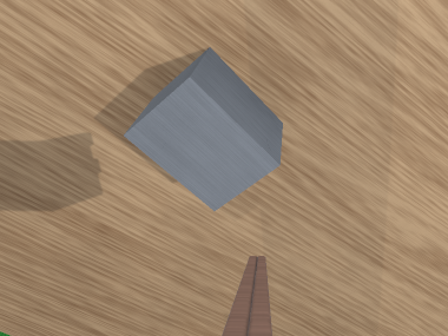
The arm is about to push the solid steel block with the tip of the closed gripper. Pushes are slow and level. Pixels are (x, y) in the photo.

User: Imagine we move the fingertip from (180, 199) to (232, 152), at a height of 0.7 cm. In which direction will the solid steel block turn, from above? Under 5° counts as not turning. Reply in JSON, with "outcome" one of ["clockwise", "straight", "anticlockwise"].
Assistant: {"outcome": "anticlockwise"}
